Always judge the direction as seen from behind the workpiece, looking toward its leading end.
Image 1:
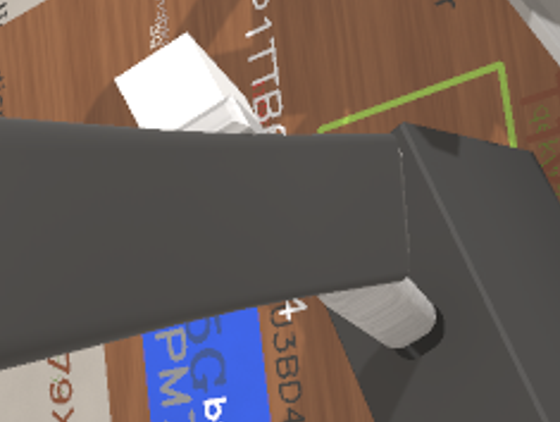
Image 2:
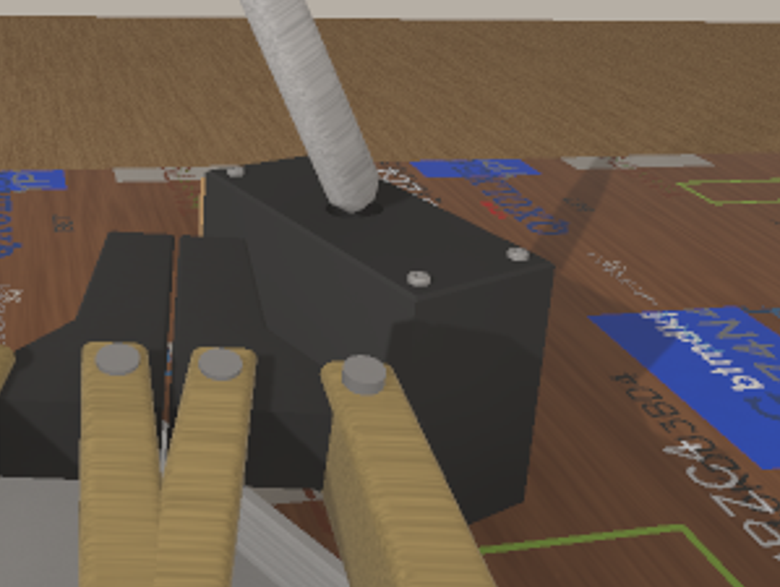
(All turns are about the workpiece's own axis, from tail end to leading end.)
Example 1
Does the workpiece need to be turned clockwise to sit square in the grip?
Yes
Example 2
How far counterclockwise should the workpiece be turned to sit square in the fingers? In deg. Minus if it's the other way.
-34.3
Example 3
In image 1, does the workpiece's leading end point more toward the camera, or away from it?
Away
